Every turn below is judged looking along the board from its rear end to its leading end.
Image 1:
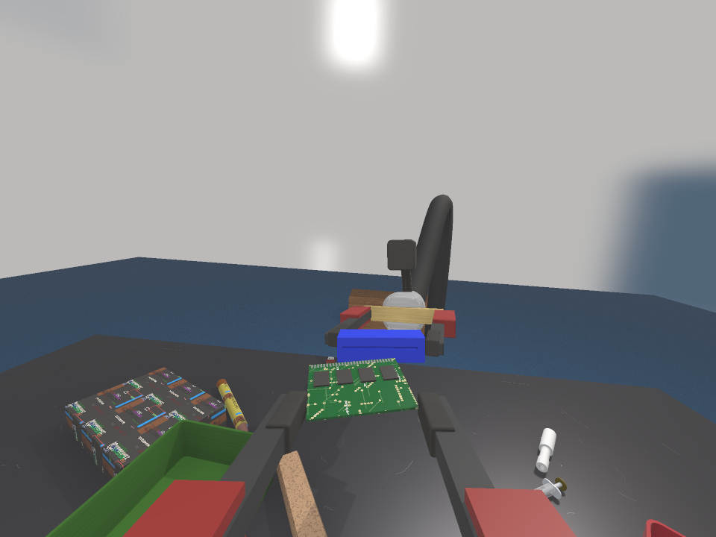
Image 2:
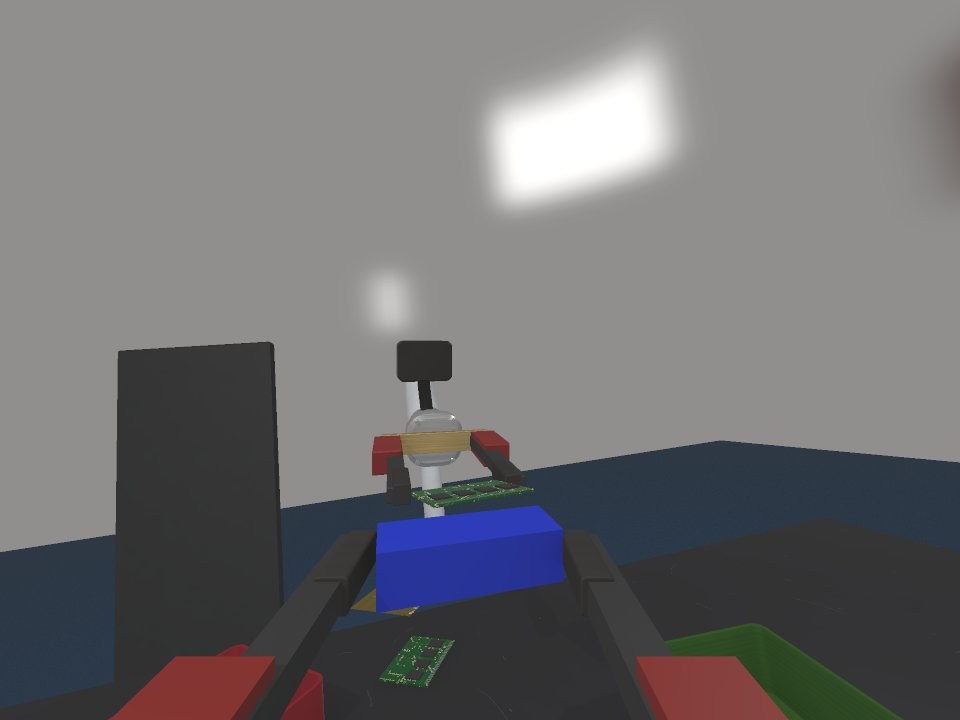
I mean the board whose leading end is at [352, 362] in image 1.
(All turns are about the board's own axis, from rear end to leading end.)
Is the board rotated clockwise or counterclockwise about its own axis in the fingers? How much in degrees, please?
clockwise, 1 degree

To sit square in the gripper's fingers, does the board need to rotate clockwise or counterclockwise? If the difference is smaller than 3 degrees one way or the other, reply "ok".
ok
